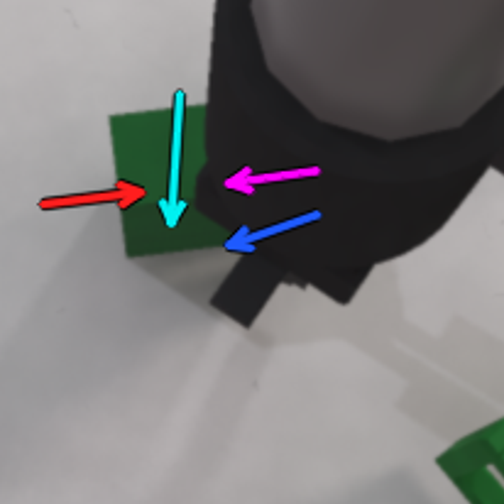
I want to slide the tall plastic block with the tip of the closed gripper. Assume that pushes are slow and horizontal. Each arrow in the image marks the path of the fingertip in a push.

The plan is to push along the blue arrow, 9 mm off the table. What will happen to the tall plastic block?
It slides, and turns clockwise by about 40° (seen from above).
